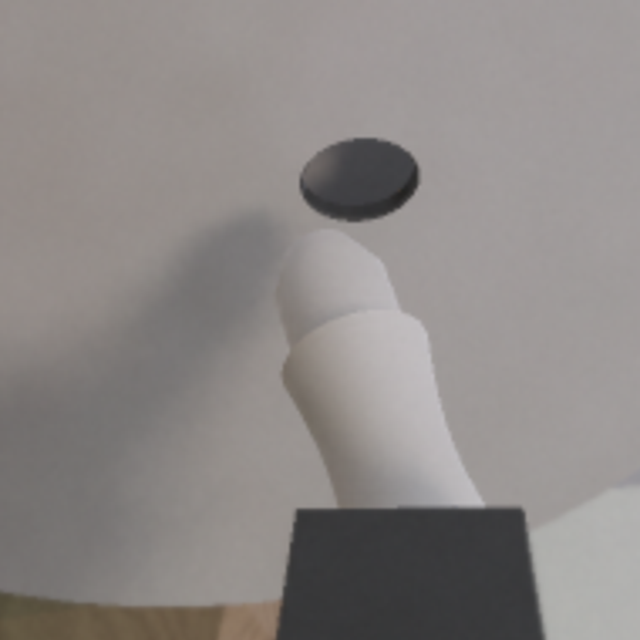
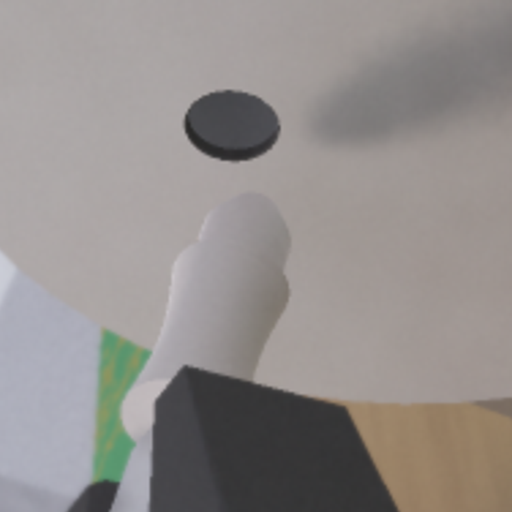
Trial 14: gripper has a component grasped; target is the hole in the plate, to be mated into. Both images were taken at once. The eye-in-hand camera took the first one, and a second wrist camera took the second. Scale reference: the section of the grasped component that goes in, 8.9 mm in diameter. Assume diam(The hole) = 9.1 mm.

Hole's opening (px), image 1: (359, 181)
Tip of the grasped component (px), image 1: (317, 252)
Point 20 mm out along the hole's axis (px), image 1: (385, 381)
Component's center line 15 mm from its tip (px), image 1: (372, 407)
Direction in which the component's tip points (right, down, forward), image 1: [-0.29, -0.85, 0.44]
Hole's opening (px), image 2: (231, 126)
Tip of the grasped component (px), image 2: (254, 213)
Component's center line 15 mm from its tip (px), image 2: (219, 317)
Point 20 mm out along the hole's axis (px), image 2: (216, 278)
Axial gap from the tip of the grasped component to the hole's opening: 8.5 mm
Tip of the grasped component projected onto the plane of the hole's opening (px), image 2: (260, 152)
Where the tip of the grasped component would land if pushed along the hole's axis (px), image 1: (308, 170)
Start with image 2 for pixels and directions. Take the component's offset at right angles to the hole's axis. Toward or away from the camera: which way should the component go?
Toward the camera
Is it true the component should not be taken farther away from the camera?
Yes
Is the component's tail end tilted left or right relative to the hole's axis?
Left
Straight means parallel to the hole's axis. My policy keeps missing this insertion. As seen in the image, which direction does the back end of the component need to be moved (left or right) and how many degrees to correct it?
Right, 9.2 degrees
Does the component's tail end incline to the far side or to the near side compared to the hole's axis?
Near side
